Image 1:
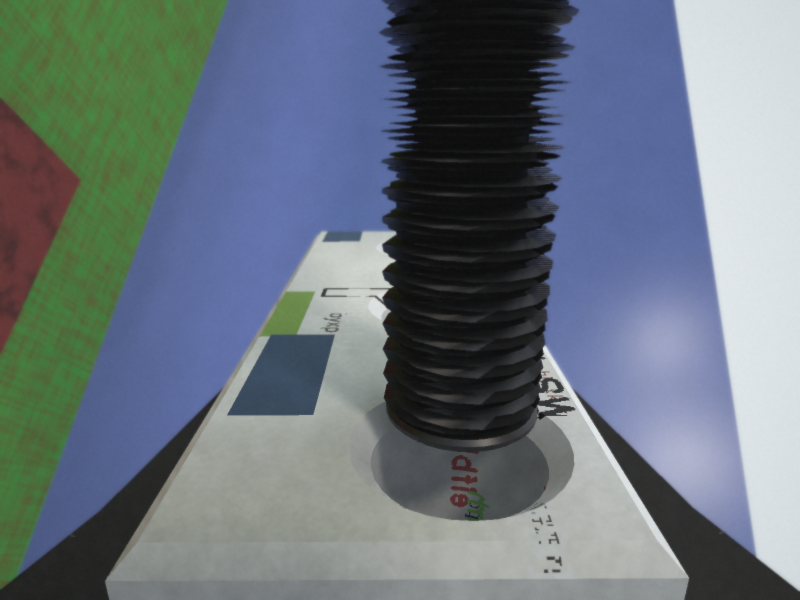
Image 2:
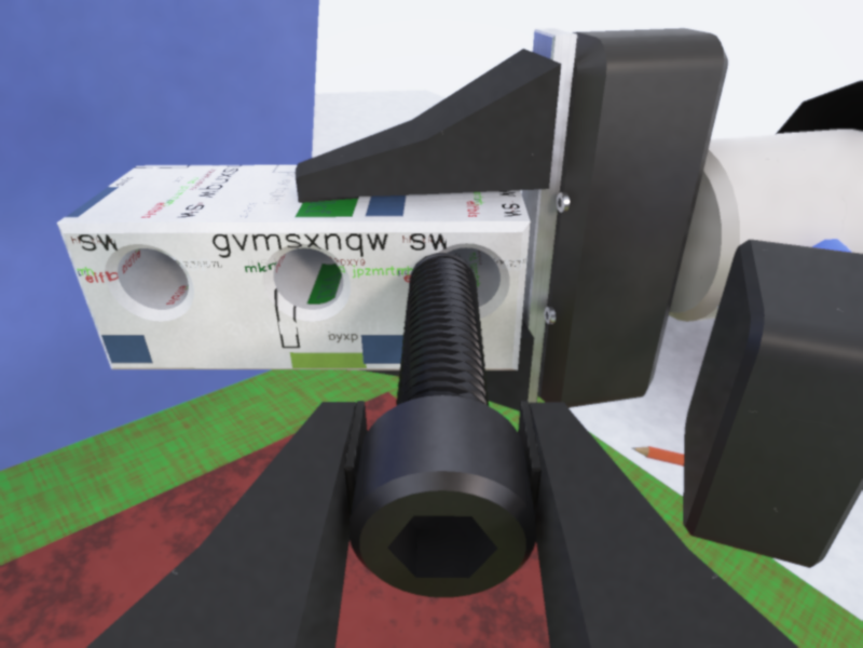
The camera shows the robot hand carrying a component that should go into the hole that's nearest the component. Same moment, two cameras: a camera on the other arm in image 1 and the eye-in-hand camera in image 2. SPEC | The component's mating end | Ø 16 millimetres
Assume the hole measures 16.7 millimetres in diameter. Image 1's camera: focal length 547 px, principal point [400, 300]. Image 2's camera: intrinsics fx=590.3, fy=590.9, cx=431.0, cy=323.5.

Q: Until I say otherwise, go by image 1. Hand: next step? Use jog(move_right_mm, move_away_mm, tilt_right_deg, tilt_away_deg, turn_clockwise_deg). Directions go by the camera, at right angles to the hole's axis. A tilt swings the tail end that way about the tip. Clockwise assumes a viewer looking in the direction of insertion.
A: jog(0.0, -5.5, 0, 0, 0)
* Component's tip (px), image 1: [460, 410]
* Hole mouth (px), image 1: [459, 442]
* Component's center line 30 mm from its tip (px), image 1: [473, 100]
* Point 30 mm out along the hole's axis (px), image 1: [473, 102]
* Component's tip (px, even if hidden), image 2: [442, 281]
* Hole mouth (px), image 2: [465, 283]
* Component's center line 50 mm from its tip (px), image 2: [442, 427]
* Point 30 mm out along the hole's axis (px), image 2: [470, 358]
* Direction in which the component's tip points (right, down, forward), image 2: [0.02, -0.53, 0.85]
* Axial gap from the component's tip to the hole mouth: 0 mm
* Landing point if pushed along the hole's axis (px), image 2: [442, 281]
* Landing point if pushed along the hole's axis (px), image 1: [460, 411]
